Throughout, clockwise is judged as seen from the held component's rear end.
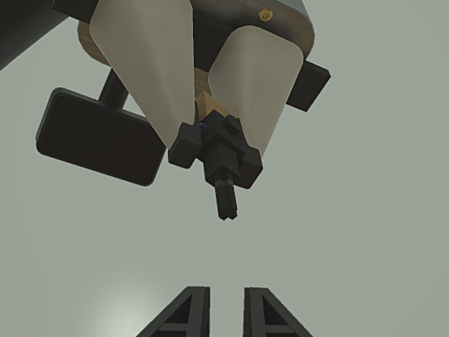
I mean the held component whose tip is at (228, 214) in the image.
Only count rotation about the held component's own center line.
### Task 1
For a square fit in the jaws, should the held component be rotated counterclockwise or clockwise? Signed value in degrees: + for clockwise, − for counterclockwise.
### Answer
17.4
